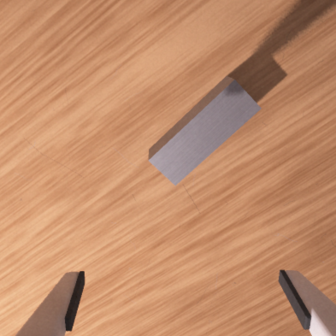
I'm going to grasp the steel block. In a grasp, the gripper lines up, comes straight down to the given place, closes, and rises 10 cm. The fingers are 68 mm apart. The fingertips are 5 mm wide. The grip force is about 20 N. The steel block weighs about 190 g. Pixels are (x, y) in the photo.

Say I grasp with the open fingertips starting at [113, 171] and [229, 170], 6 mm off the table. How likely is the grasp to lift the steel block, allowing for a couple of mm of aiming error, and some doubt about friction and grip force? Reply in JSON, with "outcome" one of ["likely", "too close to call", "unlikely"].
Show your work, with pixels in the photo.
Way in: clear.
The fingers overlap it by 12 mm from their tips.
They meet a corner or a slope.
That's too steep for friction to hold.
Answer: {"outcome": "unlikely"}
